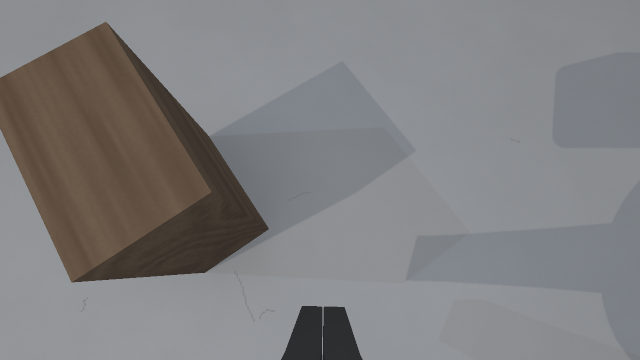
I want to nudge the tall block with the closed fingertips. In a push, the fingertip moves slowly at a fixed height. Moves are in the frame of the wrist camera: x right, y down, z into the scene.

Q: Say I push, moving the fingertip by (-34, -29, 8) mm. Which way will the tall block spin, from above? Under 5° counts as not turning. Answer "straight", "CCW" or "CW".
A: straight

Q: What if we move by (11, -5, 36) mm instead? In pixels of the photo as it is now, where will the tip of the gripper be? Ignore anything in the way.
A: (351, 272)
